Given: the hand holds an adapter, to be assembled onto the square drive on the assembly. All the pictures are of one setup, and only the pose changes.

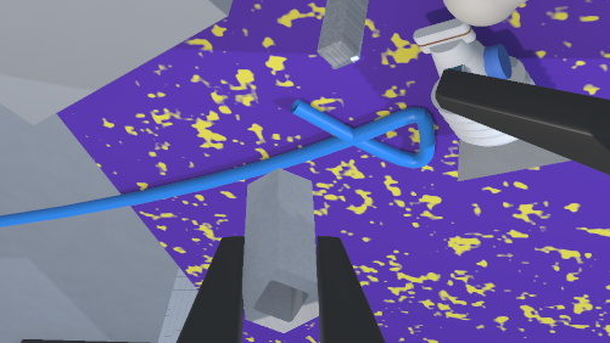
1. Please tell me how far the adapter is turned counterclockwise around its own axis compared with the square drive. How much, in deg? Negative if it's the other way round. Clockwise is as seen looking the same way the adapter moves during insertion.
25.5
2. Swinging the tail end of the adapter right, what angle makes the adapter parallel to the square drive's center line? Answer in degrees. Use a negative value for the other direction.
-7.7

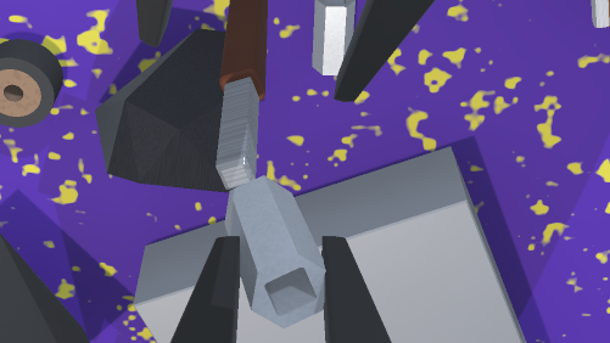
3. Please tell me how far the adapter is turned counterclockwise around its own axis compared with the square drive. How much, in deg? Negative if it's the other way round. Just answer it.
0.9
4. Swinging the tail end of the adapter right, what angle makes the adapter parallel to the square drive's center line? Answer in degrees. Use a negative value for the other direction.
-12.2

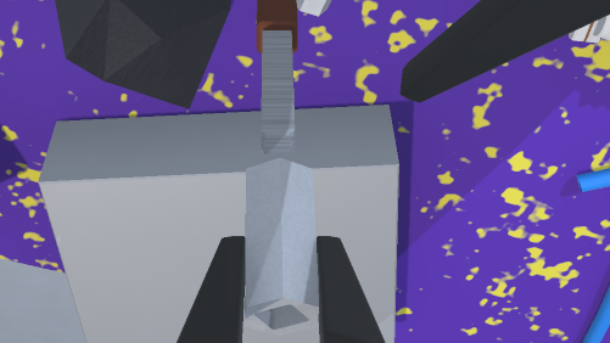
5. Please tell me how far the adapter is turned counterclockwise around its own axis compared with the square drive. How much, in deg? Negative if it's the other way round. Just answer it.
28.1
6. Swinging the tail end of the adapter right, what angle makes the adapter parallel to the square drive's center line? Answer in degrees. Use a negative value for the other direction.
-0.7

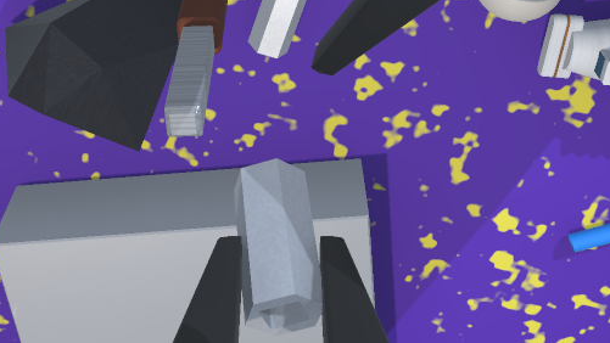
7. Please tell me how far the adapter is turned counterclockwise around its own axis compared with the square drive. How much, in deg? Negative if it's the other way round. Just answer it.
16.2
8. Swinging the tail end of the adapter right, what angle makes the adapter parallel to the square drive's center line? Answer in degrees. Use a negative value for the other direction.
-8.1

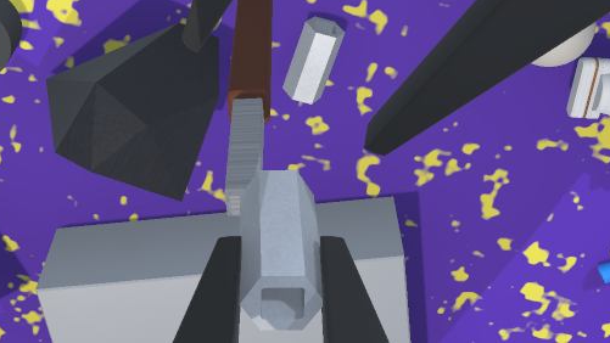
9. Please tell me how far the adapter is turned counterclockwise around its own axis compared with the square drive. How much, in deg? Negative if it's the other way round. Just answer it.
-4.6
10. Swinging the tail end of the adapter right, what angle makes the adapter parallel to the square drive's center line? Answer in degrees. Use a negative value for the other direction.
-2.3

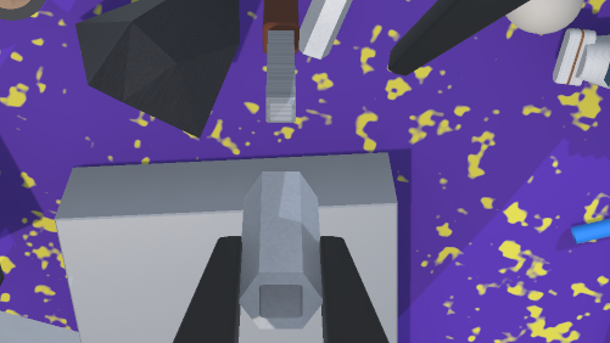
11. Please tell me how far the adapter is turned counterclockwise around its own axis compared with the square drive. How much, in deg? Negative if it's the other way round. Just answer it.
0.0
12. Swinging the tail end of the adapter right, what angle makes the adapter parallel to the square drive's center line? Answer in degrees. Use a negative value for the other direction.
0.0
